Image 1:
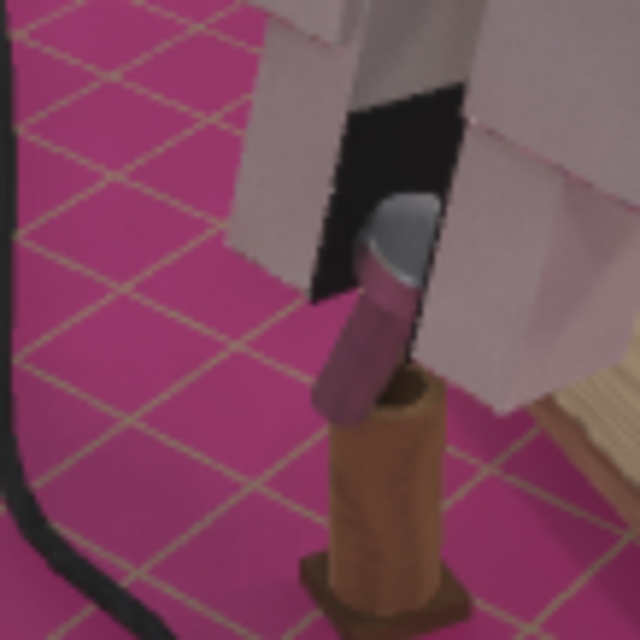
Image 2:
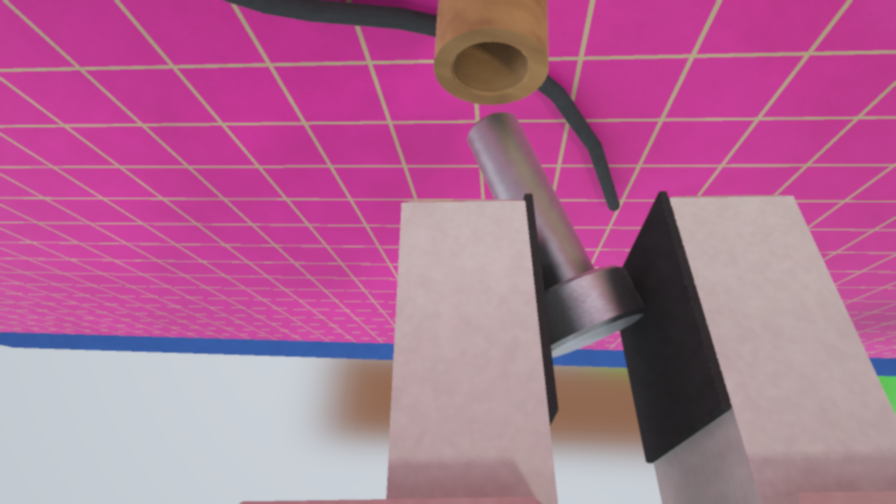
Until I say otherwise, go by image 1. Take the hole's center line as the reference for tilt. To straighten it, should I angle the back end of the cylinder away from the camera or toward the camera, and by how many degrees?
Away from the camera, 16 degrees
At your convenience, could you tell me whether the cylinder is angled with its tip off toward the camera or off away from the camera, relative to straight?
Away
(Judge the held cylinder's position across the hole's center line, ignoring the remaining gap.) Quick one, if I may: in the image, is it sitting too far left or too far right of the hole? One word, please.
left
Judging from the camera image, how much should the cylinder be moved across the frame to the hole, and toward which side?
6 mm toward the right
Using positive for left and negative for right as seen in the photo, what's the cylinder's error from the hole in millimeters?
+6 mm
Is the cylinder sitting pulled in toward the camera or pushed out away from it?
Pulled in toward the camera, 7 mm.
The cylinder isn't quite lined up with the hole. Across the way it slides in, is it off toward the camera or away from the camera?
toward
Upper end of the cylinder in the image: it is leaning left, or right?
right
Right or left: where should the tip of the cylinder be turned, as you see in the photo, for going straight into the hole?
right
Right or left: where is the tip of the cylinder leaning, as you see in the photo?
left
